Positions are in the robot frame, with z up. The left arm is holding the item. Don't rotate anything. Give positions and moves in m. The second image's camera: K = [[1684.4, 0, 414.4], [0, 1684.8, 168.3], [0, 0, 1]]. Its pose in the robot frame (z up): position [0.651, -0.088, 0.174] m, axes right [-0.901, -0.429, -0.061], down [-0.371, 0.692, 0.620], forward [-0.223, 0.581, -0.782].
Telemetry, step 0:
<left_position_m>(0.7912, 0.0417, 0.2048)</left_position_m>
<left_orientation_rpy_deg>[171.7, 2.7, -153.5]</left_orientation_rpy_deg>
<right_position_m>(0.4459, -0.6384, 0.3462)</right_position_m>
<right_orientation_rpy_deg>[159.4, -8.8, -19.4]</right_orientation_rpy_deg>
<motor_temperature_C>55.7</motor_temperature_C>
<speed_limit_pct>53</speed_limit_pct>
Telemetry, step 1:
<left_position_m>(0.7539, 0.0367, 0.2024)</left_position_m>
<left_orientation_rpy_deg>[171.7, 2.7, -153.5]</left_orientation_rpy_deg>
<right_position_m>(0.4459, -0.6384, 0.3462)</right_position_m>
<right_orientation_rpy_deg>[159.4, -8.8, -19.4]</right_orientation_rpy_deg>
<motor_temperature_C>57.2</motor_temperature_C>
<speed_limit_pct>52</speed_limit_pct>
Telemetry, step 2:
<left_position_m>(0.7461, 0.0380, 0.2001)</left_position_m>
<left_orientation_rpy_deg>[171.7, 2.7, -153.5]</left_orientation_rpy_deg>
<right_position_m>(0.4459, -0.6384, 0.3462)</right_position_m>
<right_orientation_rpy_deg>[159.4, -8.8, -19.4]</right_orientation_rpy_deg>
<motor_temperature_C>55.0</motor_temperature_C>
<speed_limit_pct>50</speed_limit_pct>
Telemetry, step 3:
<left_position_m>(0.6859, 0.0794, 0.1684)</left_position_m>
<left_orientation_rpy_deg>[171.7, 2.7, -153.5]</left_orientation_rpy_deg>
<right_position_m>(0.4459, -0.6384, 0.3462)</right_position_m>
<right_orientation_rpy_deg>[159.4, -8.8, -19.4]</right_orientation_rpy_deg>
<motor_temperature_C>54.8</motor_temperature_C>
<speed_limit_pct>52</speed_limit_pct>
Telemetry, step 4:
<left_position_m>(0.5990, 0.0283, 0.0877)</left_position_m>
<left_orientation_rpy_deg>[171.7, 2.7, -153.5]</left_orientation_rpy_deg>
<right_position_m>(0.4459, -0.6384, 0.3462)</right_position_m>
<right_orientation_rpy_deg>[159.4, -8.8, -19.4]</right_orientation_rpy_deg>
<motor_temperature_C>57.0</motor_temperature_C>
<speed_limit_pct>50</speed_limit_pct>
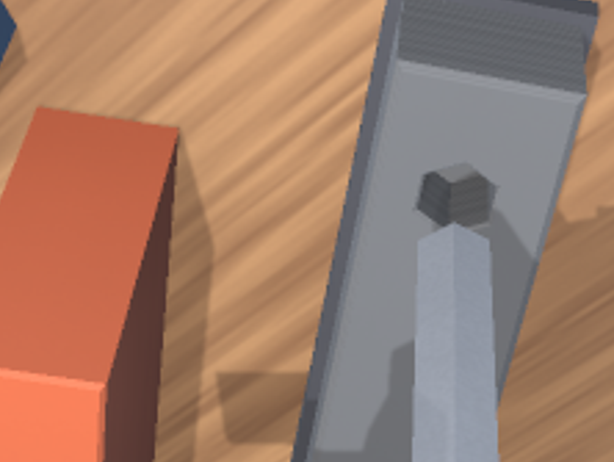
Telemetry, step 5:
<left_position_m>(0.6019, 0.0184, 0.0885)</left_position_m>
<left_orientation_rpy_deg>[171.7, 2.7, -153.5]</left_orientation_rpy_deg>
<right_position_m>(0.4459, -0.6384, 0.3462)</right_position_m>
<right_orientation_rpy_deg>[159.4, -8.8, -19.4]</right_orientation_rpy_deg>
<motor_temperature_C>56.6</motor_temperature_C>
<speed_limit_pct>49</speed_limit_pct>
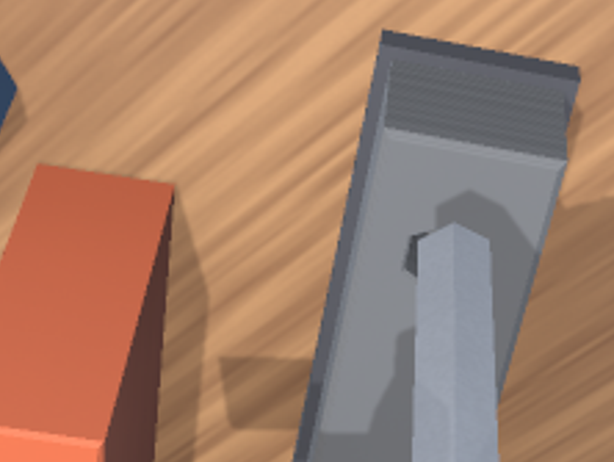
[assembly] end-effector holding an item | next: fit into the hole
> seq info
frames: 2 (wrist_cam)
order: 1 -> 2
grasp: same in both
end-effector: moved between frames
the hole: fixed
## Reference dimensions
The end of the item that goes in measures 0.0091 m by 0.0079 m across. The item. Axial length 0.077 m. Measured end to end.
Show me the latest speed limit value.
49%
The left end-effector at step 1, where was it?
(0.7539, 0.0367, 0.2024)
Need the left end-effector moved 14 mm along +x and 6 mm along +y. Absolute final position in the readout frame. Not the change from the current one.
(0.6159, 0.0244, 0.0885)
